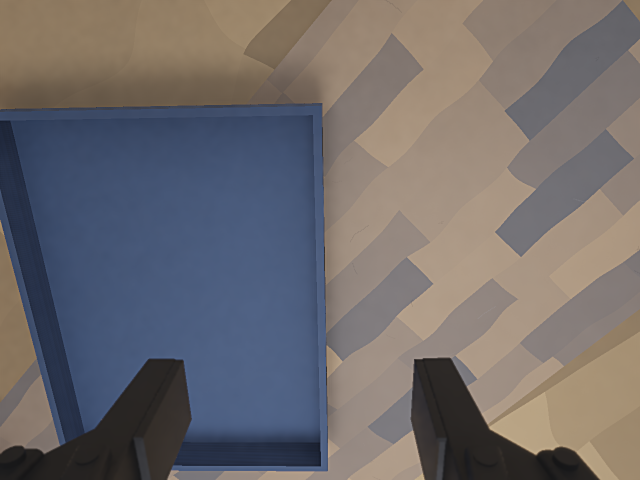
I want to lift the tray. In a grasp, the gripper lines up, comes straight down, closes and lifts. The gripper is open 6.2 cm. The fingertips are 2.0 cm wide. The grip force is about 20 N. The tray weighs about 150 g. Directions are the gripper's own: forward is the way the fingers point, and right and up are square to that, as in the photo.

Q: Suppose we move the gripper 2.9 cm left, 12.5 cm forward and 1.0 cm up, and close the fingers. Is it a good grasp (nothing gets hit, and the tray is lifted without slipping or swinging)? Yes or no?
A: No
